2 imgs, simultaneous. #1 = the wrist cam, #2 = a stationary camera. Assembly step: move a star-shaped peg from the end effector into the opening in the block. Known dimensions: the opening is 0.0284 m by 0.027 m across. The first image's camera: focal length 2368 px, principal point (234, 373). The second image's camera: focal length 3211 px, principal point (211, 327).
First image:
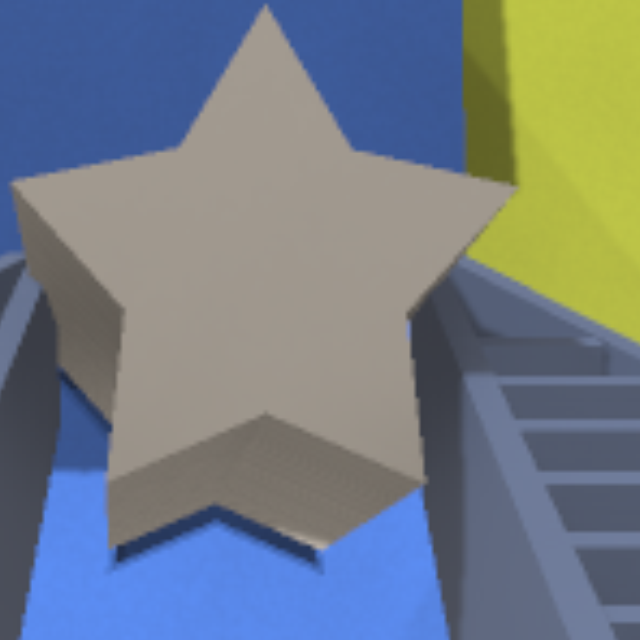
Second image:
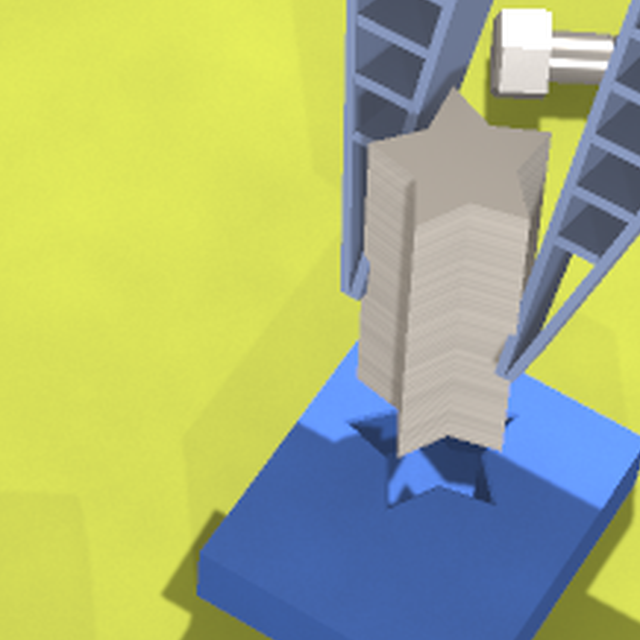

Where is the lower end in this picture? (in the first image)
(215, 404)
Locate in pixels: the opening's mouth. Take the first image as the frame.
(216, 425)
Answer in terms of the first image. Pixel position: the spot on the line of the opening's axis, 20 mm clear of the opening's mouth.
(215, 396)
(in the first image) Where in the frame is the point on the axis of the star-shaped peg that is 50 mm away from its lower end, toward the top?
(251, 305)
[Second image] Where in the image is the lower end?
(442, 395)
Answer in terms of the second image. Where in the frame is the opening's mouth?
(434, 442)
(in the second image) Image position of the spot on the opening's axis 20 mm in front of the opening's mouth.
(445, 379)
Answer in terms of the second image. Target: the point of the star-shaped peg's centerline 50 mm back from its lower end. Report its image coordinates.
(458, 214)
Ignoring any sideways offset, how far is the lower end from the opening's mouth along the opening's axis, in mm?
15 mm
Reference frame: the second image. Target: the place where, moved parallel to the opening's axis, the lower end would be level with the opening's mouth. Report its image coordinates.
(434, 442)
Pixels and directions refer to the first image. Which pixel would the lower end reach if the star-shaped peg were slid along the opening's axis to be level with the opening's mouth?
(216, 425)
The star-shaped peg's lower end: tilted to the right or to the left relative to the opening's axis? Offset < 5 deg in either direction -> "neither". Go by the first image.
neither
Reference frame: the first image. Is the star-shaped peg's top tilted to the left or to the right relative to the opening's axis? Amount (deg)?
right, 3 deg
